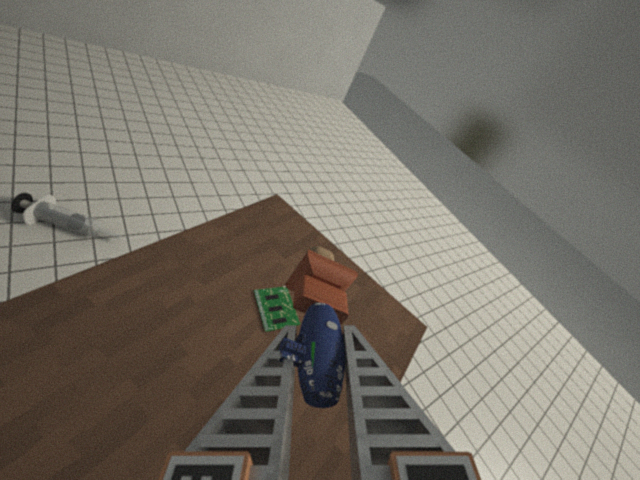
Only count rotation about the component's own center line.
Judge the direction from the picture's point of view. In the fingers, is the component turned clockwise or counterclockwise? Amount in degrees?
clockwise, 30°

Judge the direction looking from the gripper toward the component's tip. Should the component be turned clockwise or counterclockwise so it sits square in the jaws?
counterclockwise

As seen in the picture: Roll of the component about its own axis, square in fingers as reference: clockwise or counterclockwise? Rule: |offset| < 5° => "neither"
clockwise

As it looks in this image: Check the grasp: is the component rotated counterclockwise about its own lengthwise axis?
no
